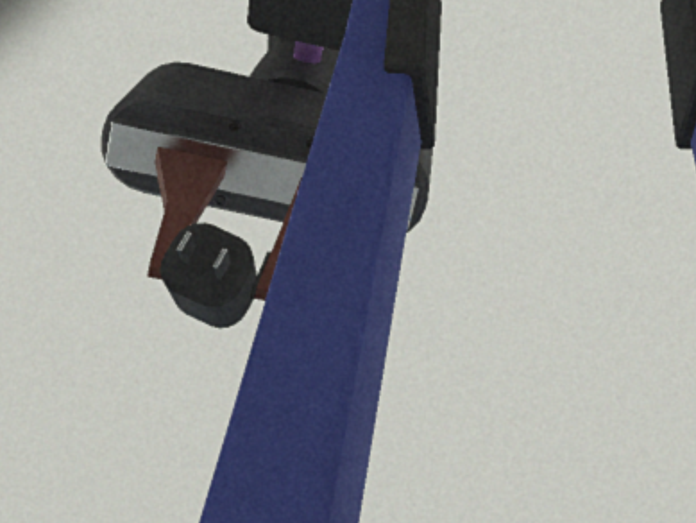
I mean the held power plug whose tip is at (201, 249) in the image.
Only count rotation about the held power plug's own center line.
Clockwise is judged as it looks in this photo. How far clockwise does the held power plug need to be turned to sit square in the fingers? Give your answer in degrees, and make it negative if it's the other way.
-13
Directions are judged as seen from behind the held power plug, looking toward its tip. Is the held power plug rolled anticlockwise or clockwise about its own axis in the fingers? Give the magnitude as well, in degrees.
anticlockwise, 13°
